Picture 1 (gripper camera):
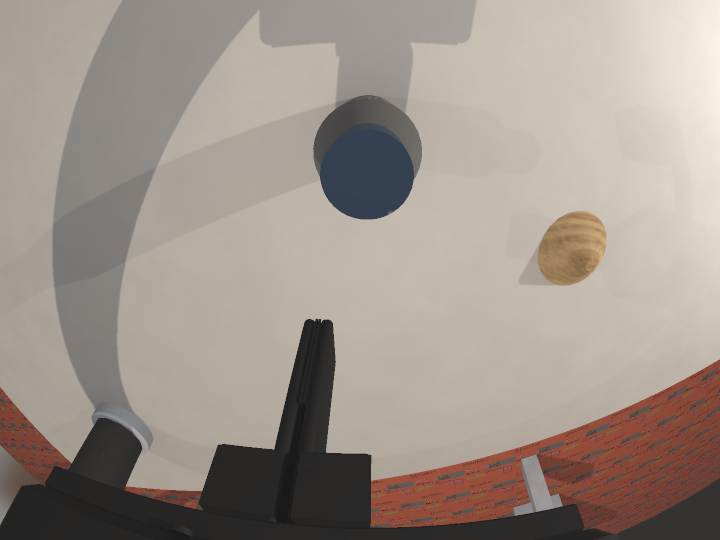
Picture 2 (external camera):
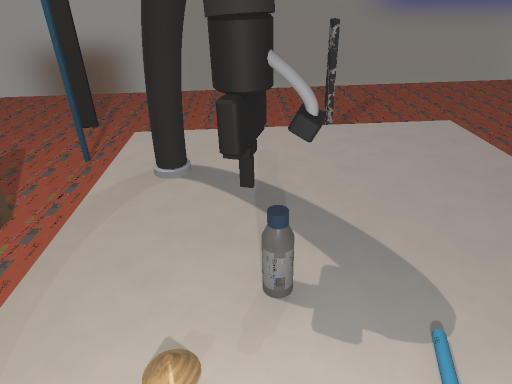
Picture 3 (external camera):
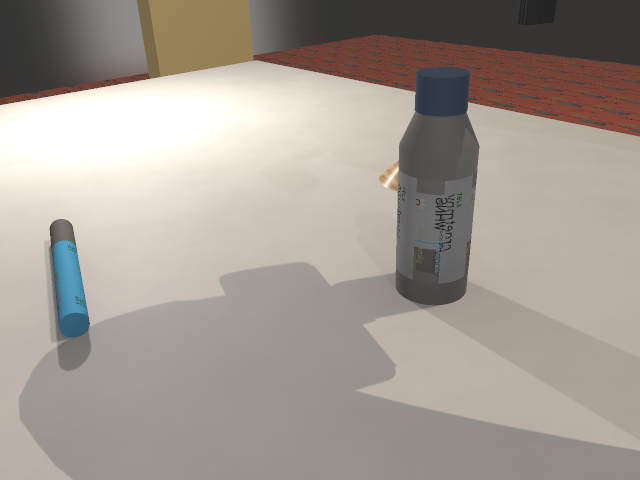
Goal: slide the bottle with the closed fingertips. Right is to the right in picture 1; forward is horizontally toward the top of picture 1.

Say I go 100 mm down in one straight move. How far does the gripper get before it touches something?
All the way
